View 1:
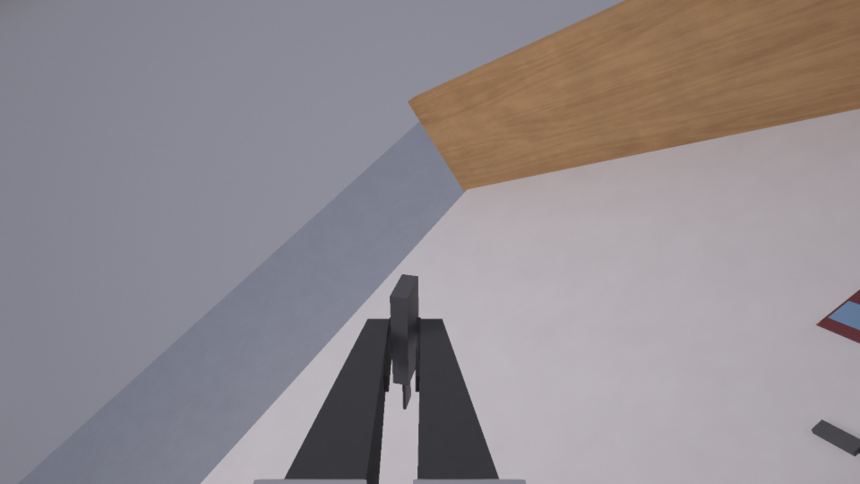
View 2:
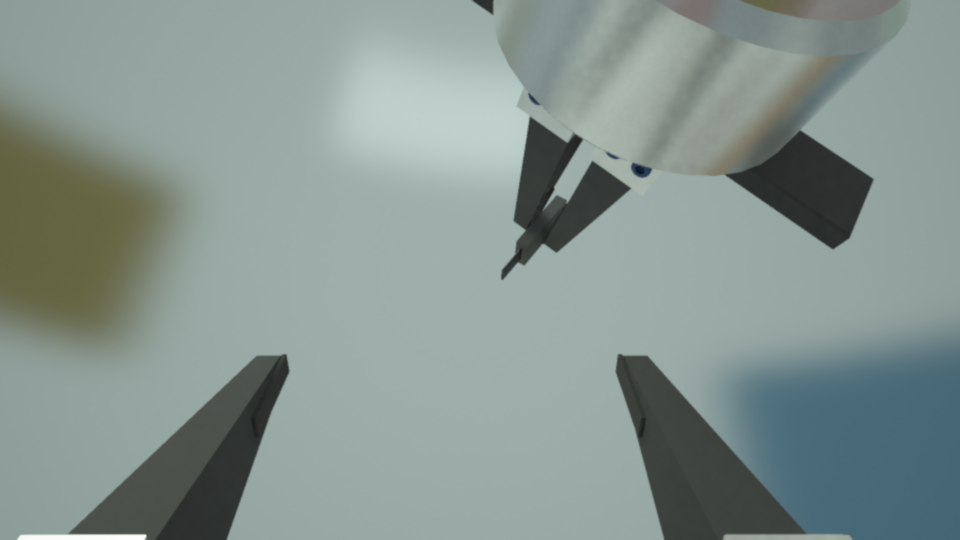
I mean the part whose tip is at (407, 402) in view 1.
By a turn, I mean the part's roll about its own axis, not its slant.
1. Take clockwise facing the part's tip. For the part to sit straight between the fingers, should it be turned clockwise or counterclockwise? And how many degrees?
Clockwise, 14.0 degrees
